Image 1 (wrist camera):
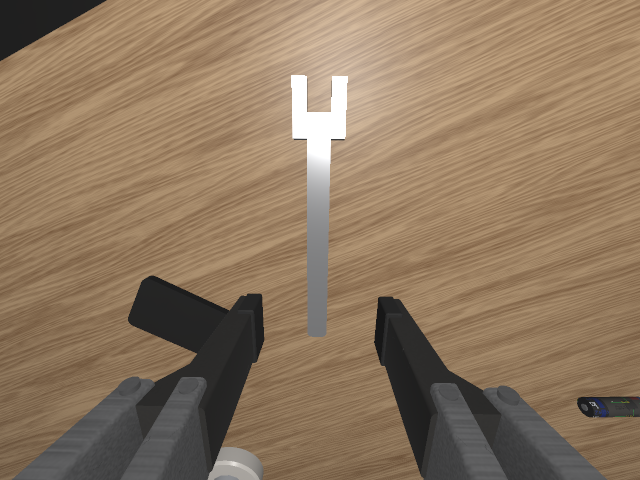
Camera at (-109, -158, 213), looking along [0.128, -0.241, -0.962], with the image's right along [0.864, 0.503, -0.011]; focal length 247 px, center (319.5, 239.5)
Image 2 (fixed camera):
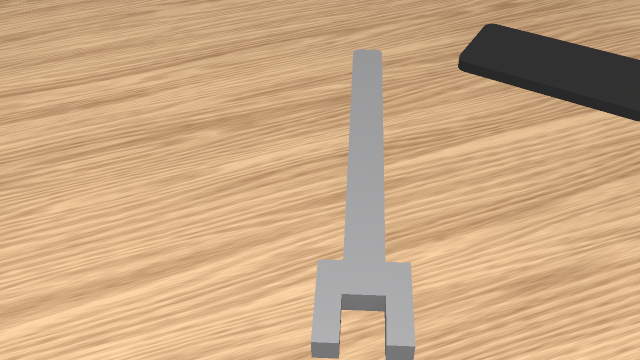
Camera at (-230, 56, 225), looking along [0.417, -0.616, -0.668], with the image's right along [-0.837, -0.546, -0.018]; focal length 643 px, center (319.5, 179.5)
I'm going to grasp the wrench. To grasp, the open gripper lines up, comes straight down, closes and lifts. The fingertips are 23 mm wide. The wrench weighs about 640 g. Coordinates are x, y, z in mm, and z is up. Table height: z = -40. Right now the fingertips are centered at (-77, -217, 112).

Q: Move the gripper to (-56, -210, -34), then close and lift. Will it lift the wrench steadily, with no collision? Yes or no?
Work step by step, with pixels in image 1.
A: Open fingertips: (316, 240) and (367, 241)
Their height above the table: 6 mm
Way in: a finger hits the wrench at (314, 253).
Answer: No

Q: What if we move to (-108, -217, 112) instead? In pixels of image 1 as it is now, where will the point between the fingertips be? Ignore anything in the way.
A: (259, 288)

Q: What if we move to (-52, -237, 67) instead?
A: (337, 318)

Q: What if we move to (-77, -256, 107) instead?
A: (282, 369)

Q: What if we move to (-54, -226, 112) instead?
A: (351, 352)

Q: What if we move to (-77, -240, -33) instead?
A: (310, 255)

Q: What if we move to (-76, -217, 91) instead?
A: (320, 297)

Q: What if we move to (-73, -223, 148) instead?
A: (318, 398)

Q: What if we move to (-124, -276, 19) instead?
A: (239, 284)
